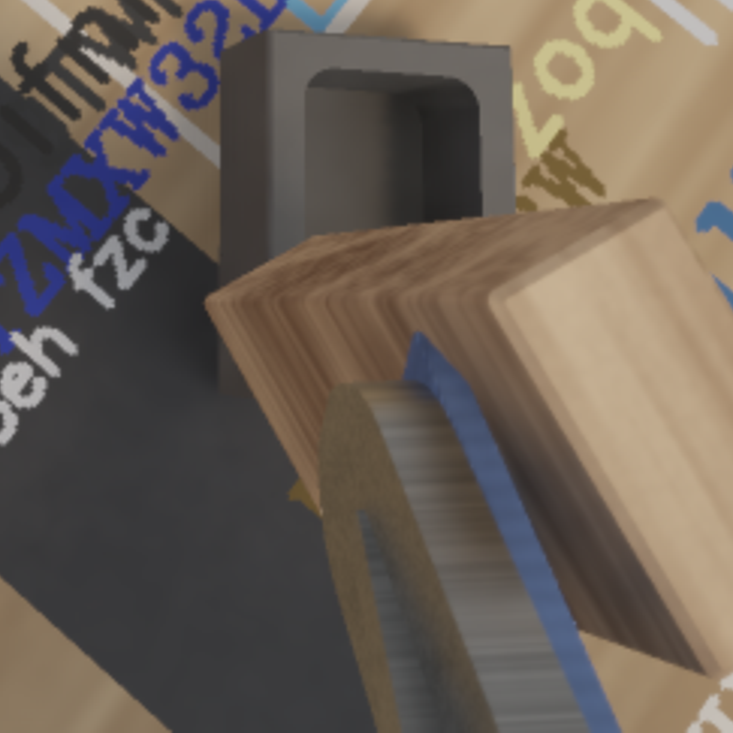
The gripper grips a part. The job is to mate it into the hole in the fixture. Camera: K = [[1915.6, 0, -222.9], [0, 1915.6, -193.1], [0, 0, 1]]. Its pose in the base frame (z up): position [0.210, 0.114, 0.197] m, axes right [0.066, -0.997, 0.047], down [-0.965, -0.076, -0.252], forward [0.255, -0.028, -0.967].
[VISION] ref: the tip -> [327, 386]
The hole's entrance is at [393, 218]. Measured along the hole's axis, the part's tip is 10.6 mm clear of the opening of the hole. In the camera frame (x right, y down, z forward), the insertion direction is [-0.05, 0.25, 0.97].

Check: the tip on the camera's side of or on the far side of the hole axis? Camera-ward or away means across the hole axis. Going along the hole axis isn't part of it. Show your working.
Tip at [327, 386], hole at [393, 218]
Gap along the axis ≈ 10.6 mm
Pushed straight in, it lands at [289, 382]
Its miss has a component of 117.9 px towards the camera
Scale that way ≈ 10.68 px/mm
Offset = 117.9 / 10.68 = 11.0 mm
So: camera's side

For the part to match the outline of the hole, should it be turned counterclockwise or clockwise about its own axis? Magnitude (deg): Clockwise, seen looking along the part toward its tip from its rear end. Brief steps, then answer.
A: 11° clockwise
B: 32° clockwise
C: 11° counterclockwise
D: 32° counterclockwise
Across its tip, its midline runs from [262, 272] to [393, 503]
Matched to the hole, that would run from [326, 258] to [327, 519]
So it's rolled about 32° counterclockwise
So: B

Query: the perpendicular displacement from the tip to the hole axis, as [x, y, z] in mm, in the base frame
[15.3, -9.9, 0.0]

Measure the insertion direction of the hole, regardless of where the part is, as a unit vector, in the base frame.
[0.00, 0.00, -1.00]

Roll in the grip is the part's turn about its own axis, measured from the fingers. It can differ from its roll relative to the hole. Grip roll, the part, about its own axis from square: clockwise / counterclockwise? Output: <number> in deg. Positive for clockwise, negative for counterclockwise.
-25

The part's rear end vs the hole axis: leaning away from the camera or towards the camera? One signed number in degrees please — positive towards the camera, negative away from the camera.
0

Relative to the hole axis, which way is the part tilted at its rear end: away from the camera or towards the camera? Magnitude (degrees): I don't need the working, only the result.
0°
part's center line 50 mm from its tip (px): [594, 420]
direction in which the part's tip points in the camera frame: [-0.05, 0.25, 0.97]
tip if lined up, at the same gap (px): [437, 213]
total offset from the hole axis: 18.2 mm
